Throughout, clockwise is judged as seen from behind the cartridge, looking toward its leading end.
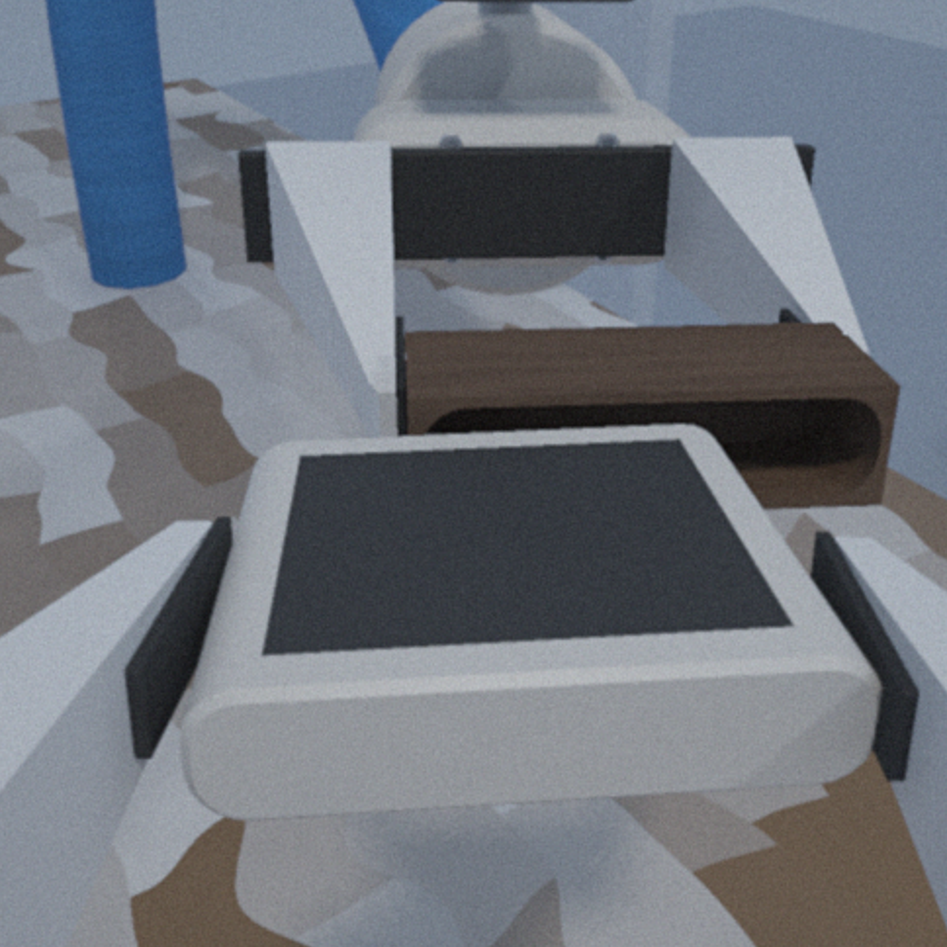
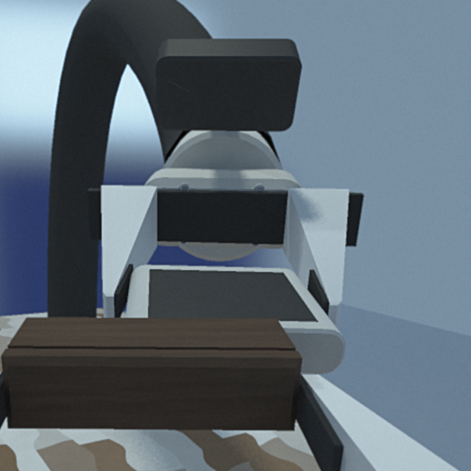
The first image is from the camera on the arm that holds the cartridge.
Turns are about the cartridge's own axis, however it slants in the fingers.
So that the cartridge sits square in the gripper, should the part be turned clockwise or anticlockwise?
Clockwise

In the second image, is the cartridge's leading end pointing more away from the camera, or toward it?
Toward
